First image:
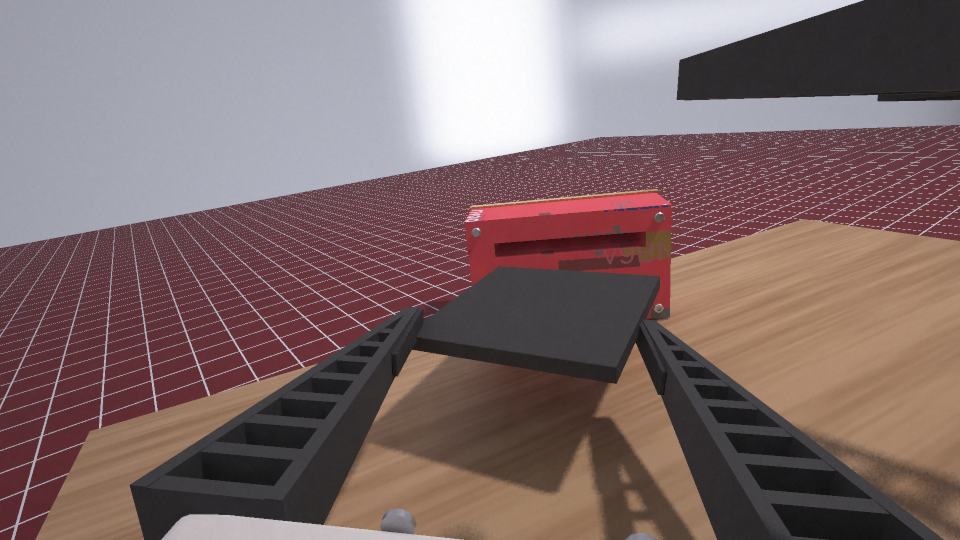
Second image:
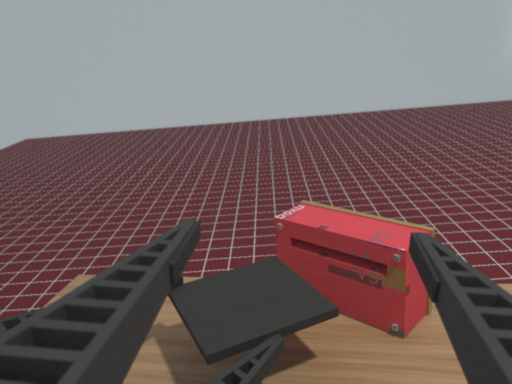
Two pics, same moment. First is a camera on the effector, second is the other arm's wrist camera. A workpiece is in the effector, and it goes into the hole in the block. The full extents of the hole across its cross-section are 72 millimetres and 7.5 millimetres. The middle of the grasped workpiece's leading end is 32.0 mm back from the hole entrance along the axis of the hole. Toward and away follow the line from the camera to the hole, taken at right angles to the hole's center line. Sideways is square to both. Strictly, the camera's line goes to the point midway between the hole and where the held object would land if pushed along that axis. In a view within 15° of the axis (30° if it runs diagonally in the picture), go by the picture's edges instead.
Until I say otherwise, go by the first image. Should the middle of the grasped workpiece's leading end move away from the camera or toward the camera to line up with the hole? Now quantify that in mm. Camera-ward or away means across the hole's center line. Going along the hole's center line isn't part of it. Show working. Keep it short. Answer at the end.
The first image: leading end at (573, 276), hole at (568, 245)
The second image: leading end at (304, 282), hole at (334, 255)
Let g be the gap along the axis, d the offset away from the first image's camera, and s the offset to the right in the first image
s ≈ -1.0 mm
In the first image it looks 13.4 mm out along the axis: 0.28 g + 0.96 d + 0.01 s = 13.4
In the second image it looks 24.1 mm out along the axis: 0.68 g + 0.4 d - 0.62 s = 24.1
Solving: g = 31.8 mm, d = 4.7 mm
=> 4.7 mm toward
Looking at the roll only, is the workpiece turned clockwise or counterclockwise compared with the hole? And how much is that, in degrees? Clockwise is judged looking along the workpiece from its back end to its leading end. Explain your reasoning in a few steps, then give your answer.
Across its leading end, its midline runs from (499, 271) to (660, 282)
Matched to the hole, that would run from (499, 272) to (660, 281)
So it's rolled about 0°
=> 0°
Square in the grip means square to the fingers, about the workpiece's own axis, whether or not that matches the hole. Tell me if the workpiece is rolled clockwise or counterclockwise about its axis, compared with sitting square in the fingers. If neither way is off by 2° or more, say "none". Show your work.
Across its leading end, its midline runs from (499, 271) to (660, 282)
Square in the fingers, that would run from (499, 262) to (659, 292)
So it's rolled about 7° counterclockwise
=> Counterclockwise
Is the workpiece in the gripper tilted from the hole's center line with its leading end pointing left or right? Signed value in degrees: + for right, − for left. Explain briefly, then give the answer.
Leading end at (573, 276)
50 mm back along its center line: (528, 325)
If it were straight, that would be at (584, 326)
The difference has a component of 54.4 px left
At about 3.01 px/mm, that's 54.4 / 3.01 = 18.1 mm
Its back end leans asin(18.1 / 50) = 21° that way, so its leading end points right
=> 21
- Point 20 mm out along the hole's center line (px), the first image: (571, 257)
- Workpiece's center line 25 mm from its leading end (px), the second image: (266, 295)
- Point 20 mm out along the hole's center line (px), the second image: (316, 267)
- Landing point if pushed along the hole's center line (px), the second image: (334, 261)
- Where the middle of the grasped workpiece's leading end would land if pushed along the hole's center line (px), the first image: (568, 254)
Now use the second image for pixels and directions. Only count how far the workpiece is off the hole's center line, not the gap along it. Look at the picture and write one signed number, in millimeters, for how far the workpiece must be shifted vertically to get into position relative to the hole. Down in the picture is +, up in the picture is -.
-3.4 mm
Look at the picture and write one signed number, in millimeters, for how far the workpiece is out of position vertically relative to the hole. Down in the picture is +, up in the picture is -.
+3.4 mm
